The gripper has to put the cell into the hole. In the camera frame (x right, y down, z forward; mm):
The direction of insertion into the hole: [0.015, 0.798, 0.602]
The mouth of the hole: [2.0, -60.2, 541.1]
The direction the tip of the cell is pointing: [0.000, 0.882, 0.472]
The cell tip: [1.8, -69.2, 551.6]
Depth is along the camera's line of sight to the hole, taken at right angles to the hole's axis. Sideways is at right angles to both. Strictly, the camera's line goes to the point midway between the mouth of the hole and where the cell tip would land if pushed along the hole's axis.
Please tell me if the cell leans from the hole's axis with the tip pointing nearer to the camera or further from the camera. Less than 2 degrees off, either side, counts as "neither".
nearer
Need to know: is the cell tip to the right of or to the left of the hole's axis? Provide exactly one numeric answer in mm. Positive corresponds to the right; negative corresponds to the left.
0
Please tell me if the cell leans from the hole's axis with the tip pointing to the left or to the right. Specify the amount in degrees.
1 degree left
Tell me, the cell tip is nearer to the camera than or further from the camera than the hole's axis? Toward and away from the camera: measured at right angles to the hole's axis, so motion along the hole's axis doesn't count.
further
